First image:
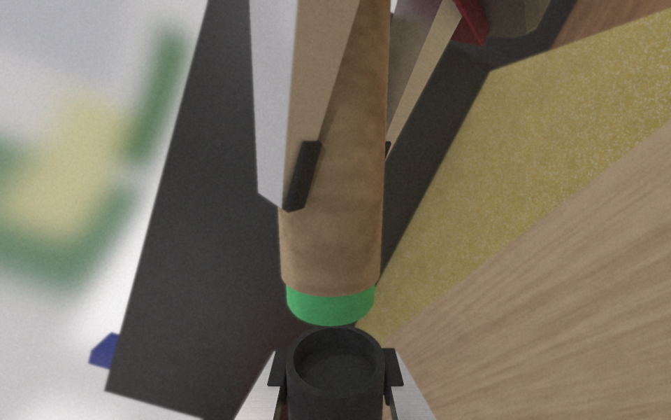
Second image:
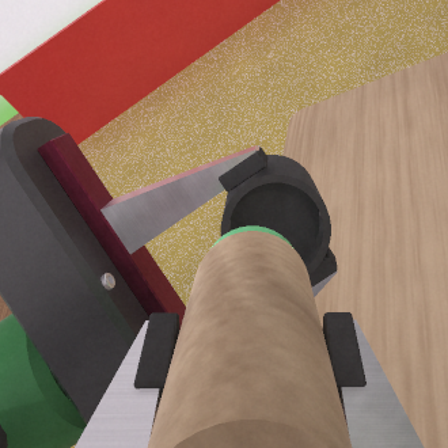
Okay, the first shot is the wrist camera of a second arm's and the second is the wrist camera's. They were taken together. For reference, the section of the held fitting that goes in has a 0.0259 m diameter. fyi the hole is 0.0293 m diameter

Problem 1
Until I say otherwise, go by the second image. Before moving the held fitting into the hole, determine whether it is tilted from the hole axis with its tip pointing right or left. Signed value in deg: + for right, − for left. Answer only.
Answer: 0.0

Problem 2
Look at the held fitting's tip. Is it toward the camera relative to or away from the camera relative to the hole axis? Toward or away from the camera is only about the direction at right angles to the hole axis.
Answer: away
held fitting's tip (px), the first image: (330, 299)
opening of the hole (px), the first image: (335, 355)
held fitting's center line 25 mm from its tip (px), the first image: (330, 219)
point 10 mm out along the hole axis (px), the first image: (335, 330)
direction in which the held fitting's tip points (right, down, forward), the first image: [0.00, 0.97, 0.24]
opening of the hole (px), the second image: (276, 230)
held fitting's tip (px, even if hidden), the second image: (252, 274)
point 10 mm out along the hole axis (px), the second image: (277, 241)
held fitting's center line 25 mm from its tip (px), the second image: (251, 320)
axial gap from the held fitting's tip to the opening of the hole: 26.3 mm
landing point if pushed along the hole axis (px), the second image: (252, 241)
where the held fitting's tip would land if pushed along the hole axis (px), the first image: (331, 373)

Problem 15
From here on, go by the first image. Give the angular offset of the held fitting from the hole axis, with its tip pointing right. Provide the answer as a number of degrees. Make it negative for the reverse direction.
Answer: 0.0
